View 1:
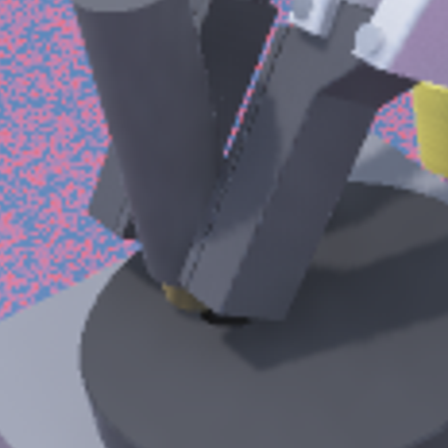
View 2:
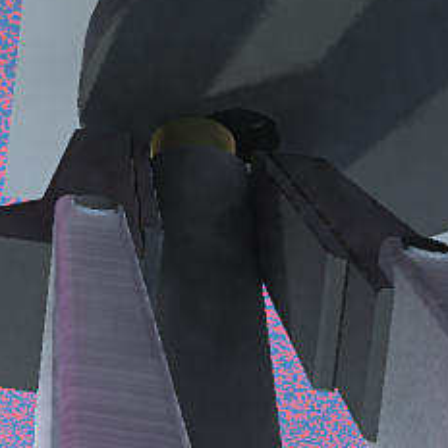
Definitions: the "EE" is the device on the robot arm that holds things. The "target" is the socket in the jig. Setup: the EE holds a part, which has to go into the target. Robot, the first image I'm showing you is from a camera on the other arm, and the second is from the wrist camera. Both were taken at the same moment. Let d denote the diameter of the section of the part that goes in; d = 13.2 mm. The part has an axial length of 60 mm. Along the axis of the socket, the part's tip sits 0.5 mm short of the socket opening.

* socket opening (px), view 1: [236, 300]
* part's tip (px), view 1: [203, 285]
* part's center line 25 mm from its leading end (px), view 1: [173, 168]
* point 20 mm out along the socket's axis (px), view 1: [215, 203]
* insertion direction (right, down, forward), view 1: [0.11, 0.78, 0.61]
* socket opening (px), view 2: [236, 137]
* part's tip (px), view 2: [192, 141]
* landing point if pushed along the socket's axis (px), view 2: [192, 139]
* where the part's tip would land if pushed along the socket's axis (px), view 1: [204, 287]
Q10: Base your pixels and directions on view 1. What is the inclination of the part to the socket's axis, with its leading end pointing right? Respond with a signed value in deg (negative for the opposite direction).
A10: 0.8
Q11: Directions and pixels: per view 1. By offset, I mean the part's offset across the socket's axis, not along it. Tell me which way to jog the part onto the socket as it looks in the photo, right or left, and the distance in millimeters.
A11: Right, 4.7 millimeters
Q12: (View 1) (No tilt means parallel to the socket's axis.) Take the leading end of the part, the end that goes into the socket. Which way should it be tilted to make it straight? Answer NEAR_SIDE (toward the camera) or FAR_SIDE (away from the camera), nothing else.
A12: NEAR_SIDE
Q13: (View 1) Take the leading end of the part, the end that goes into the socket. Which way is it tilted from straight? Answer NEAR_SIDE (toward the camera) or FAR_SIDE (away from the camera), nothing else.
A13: FAR_SIDE
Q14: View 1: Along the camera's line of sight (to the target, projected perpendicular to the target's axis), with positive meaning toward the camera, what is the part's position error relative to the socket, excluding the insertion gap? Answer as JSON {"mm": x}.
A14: {"mm": -5.2}
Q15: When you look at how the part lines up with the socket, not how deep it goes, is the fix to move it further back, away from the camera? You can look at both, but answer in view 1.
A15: No
